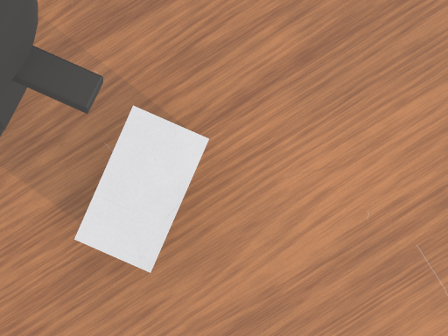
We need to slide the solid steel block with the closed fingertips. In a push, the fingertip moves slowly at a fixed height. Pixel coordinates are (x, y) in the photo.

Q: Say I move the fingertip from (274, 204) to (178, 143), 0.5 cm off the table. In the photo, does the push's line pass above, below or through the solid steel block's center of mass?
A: Above it

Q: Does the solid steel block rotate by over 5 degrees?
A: Yes
